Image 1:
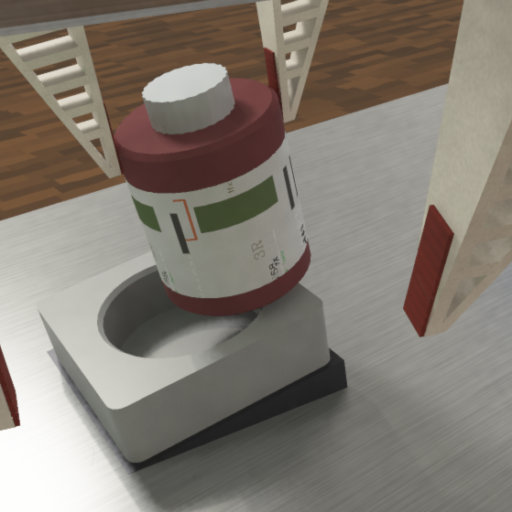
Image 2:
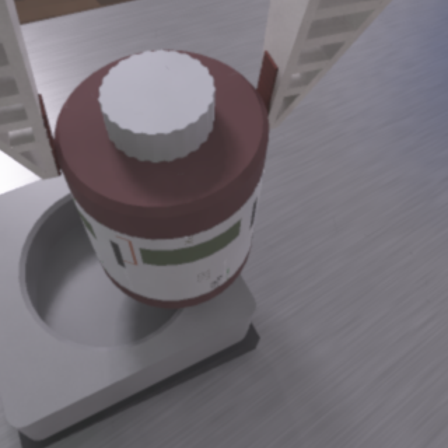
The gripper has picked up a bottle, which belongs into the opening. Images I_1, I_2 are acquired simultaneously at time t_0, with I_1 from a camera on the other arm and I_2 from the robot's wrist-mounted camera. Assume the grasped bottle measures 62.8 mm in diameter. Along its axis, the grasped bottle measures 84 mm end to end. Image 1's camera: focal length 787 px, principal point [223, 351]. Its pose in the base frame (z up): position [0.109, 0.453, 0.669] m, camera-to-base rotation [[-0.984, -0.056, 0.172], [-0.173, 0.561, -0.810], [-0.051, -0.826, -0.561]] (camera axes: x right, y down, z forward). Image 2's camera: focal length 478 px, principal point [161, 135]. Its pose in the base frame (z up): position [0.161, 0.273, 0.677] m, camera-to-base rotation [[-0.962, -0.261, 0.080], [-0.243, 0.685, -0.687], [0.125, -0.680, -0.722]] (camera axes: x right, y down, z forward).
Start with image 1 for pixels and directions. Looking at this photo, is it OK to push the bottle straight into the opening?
No. Swing the bottle's back end 4° to the right, pivoting on its leading end. Move the bottle 26.1 mm to the left and 6.9 mm toward the viewer. Then guide it straight in.
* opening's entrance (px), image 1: [181, 302]
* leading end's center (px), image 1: [237, 272]
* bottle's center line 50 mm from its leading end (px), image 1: [208, 166]
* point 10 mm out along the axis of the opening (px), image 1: [176, 283]
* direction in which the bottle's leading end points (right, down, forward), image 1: [0.24, 0.74, 0.62]
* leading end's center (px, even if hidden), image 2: [173, 232]
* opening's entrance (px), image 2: [109, 256]
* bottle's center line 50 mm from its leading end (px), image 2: [164, 161]
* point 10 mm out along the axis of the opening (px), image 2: [107, 244]
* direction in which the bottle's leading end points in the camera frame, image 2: [0.07, 0.62, 0.78]
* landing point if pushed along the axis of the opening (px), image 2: [173, 237]
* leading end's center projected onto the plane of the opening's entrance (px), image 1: [239, 279]
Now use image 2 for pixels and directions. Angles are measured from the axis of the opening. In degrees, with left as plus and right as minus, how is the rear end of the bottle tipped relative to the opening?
+4°
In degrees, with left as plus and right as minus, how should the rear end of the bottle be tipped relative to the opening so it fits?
-4°
